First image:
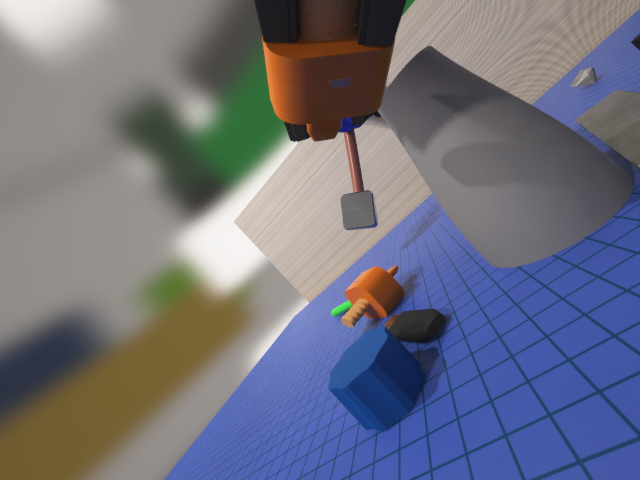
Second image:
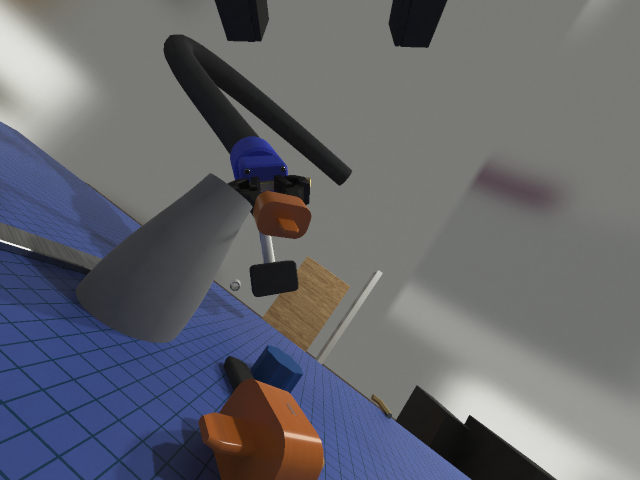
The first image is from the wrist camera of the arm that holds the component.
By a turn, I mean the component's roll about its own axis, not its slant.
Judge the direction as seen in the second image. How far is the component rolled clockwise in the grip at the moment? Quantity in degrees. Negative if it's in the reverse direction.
18

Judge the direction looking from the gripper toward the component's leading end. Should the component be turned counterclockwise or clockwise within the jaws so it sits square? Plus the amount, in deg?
18 degrees clockwise

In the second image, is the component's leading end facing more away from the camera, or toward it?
Toward
